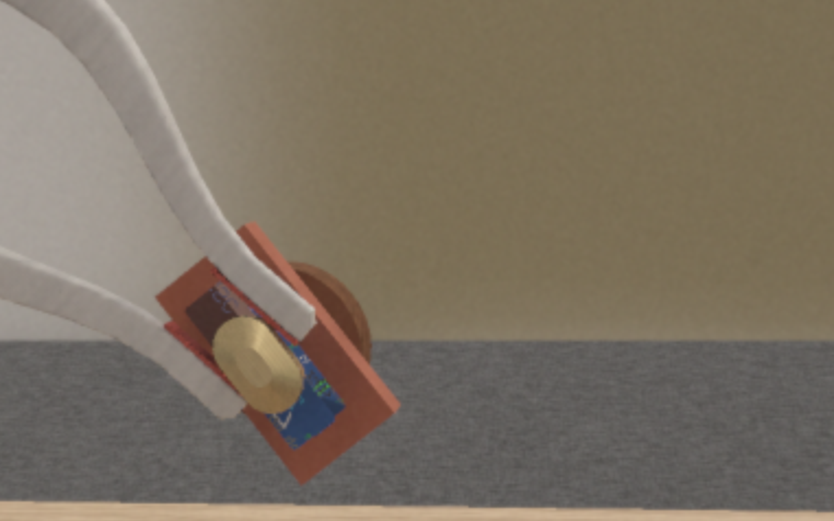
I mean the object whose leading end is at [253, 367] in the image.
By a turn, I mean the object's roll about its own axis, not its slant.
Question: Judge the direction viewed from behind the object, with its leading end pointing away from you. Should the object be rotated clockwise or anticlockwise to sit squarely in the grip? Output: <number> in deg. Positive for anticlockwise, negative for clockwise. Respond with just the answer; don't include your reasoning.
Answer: -11
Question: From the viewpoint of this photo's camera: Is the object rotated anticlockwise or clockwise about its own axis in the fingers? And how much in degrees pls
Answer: clockwise, 11 degrees
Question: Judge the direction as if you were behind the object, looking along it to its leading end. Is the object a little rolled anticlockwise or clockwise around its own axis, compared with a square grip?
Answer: anticlockwise
